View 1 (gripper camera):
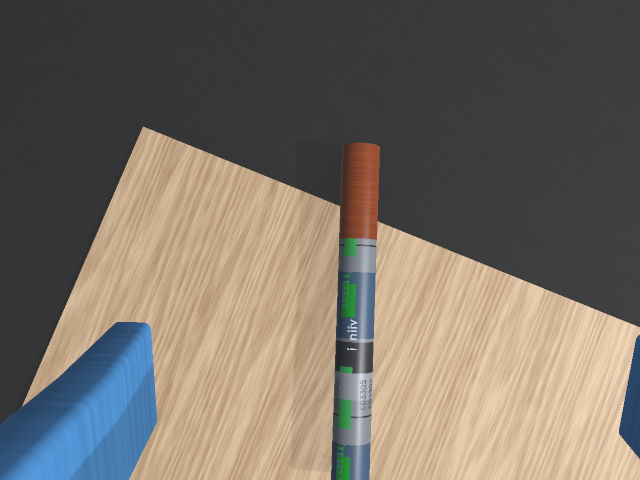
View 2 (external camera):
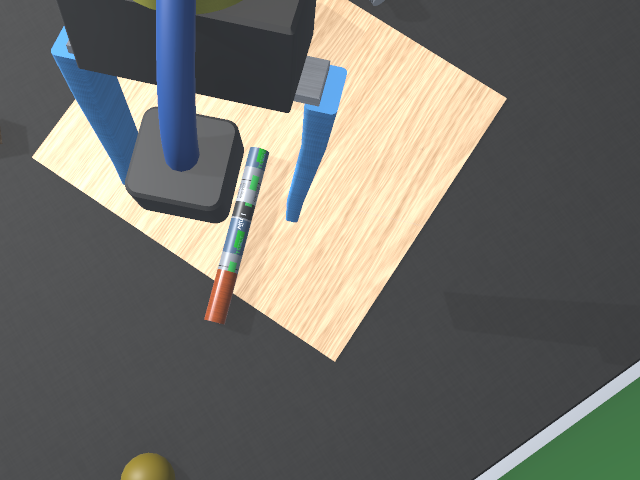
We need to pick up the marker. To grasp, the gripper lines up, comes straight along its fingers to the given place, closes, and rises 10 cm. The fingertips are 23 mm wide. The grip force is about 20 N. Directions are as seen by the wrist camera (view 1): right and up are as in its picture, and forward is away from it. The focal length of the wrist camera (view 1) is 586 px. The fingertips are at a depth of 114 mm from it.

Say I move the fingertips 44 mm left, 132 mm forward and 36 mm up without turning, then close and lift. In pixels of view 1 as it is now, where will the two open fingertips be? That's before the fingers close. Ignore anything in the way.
(137, 216) and (356, 221)

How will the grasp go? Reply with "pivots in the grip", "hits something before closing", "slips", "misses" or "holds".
hits something before closing

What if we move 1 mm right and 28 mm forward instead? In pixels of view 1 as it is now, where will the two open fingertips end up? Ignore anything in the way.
(189, 349) and (570, 357)

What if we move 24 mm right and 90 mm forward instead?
(296, 316) and (561, 321)

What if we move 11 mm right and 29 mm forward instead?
(231, 348) and (609, 357)

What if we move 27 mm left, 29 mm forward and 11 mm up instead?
(75, 303) and (453, 311)
